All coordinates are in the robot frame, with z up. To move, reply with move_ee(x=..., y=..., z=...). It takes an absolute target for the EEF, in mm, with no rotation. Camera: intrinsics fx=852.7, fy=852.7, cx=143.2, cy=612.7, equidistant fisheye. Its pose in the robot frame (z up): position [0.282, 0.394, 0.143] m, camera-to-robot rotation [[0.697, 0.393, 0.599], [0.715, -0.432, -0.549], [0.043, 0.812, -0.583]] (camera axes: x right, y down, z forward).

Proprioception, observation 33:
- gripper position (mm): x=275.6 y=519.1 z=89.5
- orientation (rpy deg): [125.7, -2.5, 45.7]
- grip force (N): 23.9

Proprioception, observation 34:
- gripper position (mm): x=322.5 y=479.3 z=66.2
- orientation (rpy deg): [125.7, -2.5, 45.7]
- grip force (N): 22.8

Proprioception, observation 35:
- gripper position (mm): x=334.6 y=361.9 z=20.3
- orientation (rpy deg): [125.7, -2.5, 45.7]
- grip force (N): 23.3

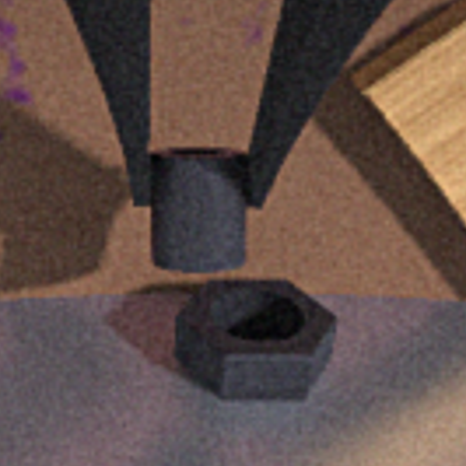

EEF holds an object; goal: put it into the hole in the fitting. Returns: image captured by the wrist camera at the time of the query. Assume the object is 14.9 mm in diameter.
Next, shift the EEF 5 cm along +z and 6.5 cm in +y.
move_ee(x=334.6, y=426.9, z=70.3)
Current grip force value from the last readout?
23.3 N
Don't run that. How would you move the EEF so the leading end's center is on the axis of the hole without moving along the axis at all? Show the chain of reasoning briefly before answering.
Now at x=334.6 y=361.9 z=20.3
Move by x=7.8 y=8.0 z=-3.8
x: 334.6 + 7.8 = 342.4
y: 361.9 + 8.0 = 369.9
z: 20.3 - 3.8 = 16.5
Answer: move_ee(x=342.4, y=369.9, z=16.5)
